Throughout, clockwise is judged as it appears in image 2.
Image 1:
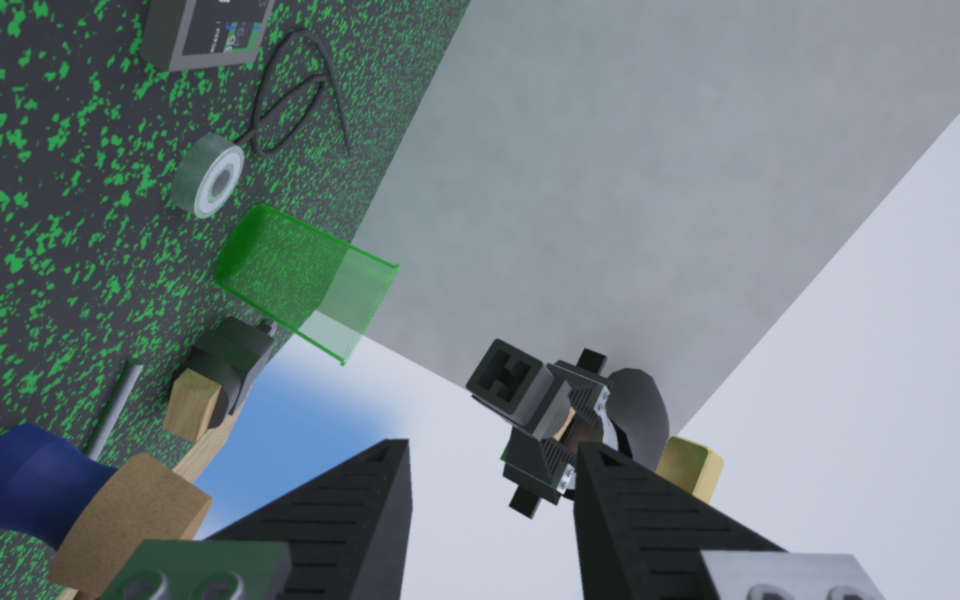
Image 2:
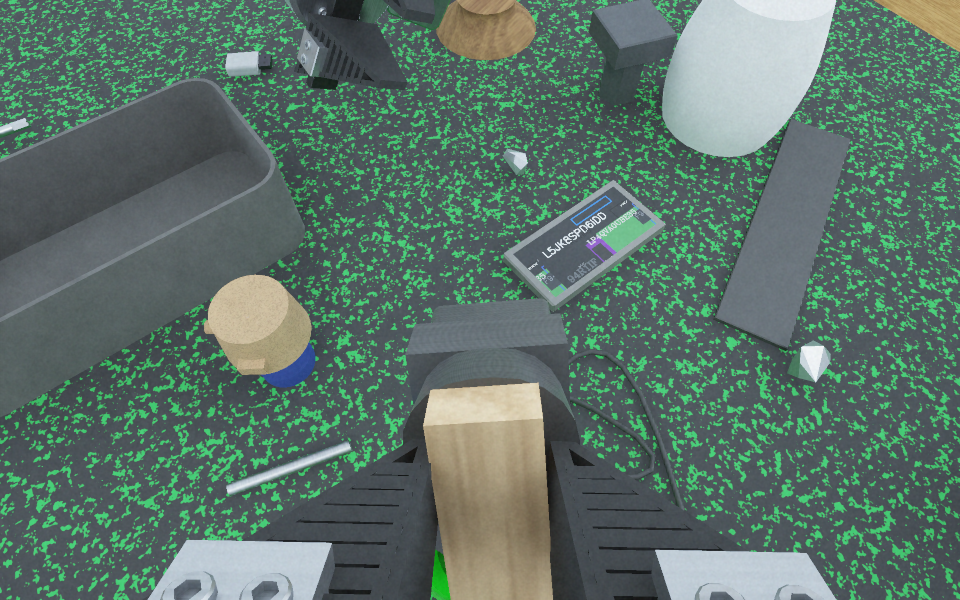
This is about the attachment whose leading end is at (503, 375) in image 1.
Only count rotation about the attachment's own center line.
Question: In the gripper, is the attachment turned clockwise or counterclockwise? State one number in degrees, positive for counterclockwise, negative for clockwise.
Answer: 5
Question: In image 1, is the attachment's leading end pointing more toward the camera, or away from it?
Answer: toward
